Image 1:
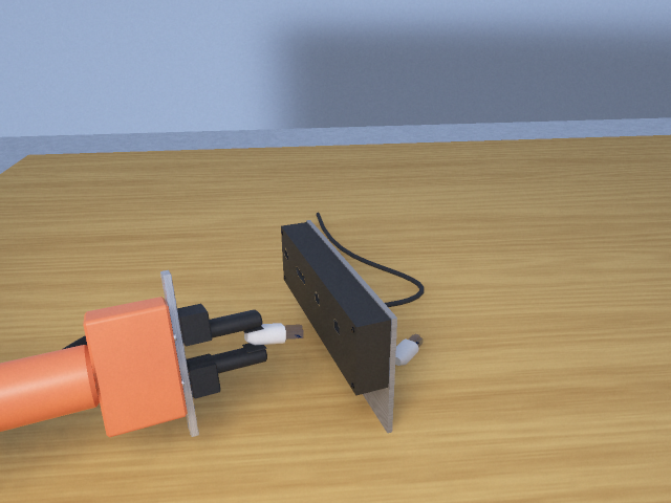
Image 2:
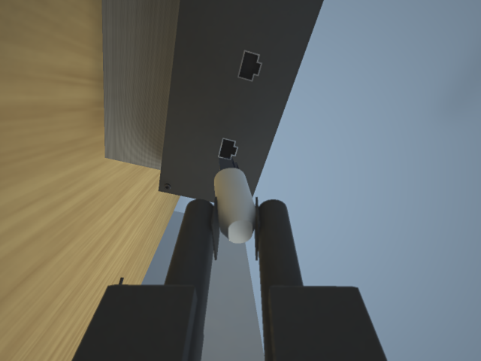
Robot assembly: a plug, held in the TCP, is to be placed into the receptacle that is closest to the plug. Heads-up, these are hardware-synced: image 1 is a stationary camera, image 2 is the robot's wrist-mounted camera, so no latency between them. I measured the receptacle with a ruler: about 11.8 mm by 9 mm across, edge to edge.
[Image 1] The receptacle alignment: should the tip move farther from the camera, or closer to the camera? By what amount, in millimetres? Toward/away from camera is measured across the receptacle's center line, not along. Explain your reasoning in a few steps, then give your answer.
Image 1: tip at (301, 331), receptacle at (336, 327)
Image 2: tip at (226, 167), receptacle at (226, 149)
Let g be the gap along the axis, d the offset away from image 1's camera, and s the offset downward in image 1
s ≈ -2.1 mm
In image 1 it looks 27.7 mm out along the axis: 0.96 g + 0.29 d = 27.7
In image 2 it looks 9.0 mm out along the axis: 0.43 g - 0.8 d + 0.41 s = 9.0
Solving: g = 28.0 mm, d = 2.7 mm
So: Closer, 2.7 mm
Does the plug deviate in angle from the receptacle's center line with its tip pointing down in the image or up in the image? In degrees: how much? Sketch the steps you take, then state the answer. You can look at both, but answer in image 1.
Tip at (301, 331)
30 mm back along its center line: (263, 334)
If it were straight, that would be at (263, 339)
The difference has a component of 5.5 px up in the image
At about 1.32 px/mm, that's 5.5 / 1.32 = 4.2 mm
Its back end leans asin(4.2 / 30) = 8° that way, so its tip points down in the image
So: Down, 8°
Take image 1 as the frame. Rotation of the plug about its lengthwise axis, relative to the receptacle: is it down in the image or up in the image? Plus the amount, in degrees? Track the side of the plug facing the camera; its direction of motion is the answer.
Up, 15°
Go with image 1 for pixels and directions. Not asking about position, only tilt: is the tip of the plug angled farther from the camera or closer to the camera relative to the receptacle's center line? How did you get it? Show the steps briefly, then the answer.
If it were straight, the plug would be seen about 77° from end-on
It's seen about 71° from end-on
Its back end leans 77 - 71 = 6° closer to the camera, so its tip points farther from the camera
So: Farther
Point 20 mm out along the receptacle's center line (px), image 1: (312, 332)
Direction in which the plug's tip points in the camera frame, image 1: [0.92, 0.00, 0.38]
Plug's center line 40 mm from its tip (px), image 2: (238, 224)
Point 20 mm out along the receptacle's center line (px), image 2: (225, 165)
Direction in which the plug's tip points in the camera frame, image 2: [-0.16, -0.56, 0.81]
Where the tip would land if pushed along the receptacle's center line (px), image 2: (228, 144)
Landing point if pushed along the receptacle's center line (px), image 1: (334, 324)
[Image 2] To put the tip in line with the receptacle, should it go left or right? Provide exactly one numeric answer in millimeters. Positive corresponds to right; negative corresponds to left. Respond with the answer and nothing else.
-0.6
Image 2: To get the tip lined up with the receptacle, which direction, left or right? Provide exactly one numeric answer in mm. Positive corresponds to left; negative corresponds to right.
0.6
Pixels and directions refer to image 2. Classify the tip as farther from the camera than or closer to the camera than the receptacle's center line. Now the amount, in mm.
Closer, 3.4 mm
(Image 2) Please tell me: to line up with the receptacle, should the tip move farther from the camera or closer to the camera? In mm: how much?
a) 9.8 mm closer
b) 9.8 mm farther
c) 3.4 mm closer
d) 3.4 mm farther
d
